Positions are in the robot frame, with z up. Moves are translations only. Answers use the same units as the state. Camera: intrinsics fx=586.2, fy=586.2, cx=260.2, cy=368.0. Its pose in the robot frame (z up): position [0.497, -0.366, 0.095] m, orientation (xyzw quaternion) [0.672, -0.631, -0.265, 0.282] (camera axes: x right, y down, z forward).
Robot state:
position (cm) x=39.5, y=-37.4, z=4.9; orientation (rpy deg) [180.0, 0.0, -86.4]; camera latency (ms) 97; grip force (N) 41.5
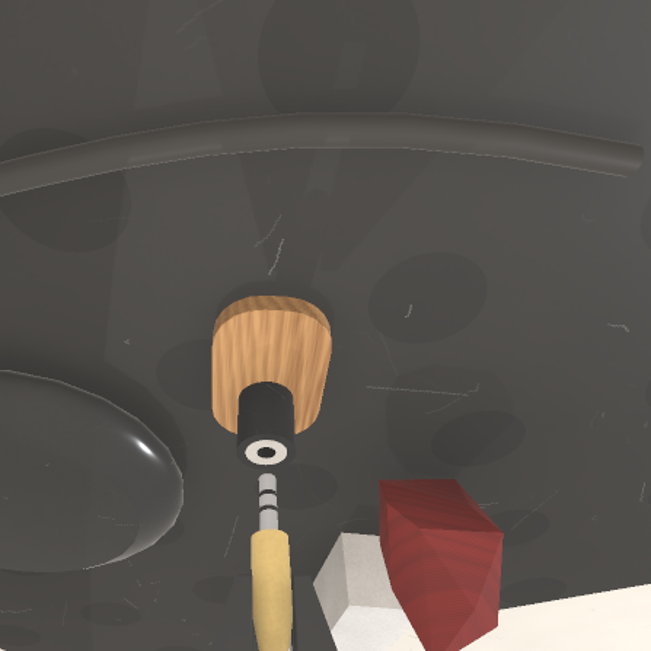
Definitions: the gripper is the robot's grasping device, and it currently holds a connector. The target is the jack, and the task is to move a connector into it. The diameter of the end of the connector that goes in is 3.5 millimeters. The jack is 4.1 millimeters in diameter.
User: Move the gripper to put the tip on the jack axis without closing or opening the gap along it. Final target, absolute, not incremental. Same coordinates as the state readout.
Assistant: x=39.5, y=-37.4, z=4.9
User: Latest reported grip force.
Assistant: 41.5 N
